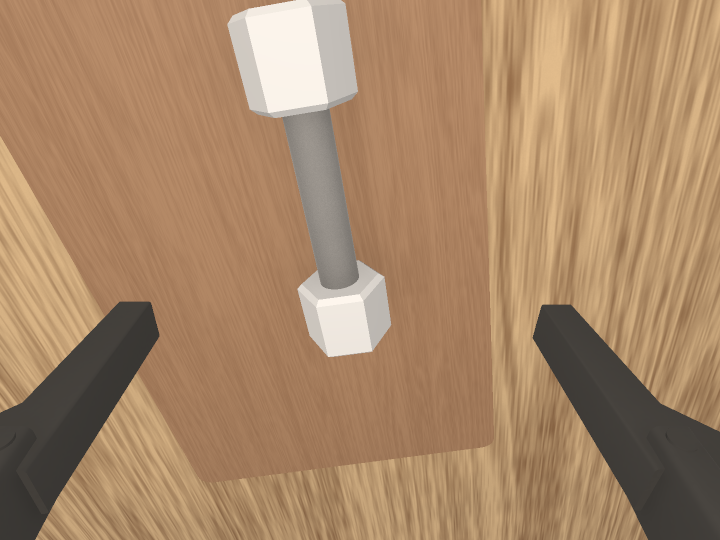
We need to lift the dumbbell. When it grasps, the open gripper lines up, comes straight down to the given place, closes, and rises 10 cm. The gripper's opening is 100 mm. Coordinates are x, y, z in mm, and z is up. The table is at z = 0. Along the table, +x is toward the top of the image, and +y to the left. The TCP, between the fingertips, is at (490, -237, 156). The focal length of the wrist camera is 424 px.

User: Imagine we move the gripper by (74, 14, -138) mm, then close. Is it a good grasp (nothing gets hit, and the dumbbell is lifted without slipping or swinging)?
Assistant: No

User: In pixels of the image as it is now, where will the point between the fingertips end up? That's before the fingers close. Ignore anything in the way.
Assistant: (317, 13)

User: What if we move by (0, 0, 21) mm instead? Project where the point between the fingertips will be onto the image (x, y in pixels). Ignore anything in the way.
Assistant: (347, 377)

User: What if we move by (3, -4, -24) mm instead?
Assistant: (361, 265)

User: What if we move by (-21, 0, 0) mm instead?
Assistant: (349, 380)

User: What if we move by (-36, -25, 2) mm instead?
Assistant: (433, 421)

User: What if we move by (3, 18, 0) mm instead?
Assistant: (280, 310)

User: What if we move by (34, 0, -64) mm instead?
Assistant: (348, 135)

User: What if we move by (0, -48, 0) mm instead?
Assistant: (531, 319)

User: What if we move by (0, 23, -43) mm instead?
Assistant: (284, 248)
